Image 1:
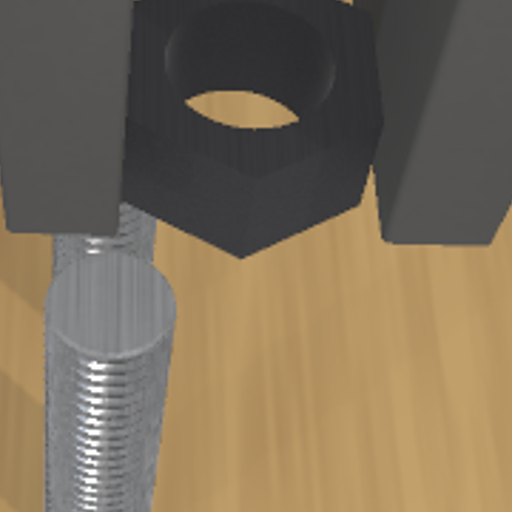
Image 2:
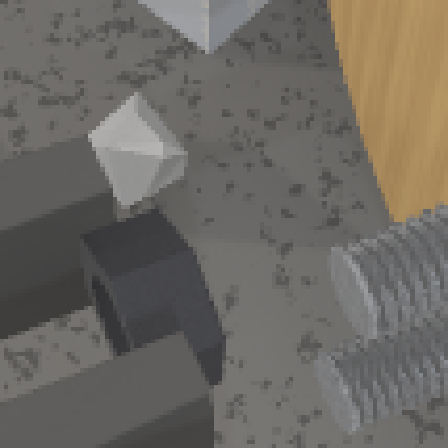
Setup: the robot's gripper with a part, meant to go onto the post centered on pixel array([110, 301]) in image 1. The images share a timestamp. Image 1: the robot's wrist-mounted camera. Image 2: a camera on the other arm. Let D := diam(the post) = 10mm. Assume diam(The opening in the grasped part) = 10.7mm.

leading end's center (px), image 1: (235, 150)
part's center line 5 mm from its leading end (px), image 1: (243, 100)
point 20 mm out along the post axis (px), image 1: (122, 114)
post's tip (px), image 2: (349, 294)
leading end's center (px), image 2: (192, 294)
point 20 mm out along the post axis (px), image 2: (158, 372)
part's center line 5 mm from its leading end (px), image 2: (145, 312)
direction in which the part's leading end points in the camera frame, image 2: [0.91, -0.36, 0.20]
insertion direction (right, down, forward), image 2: [0.91, -0.37, 0.17]
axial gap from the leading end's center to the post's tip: 13 mm
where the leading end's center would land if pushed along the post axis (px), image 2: (312, 246)
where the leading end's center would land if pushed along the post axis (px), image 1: (216, 266)
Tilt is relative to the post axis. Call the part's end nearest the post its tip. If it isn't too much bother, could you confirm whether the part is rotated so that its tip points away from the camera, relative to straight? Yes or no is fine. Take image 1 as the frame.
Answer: Yes
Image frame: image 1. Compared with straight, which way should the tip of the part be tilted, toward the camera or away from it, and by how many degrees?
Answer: Toward the camera, 2°
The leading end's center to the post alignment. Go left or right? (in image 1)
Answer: left
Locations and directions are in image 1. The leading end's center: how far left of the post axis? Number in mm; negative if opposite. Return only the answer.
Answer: -7
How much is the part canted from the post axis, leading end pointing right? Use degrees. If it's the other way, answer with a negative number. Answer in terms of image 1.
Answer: 0
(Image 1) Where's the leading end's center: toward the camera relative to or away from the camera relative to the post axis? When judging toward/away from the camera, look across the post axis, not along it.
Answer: away
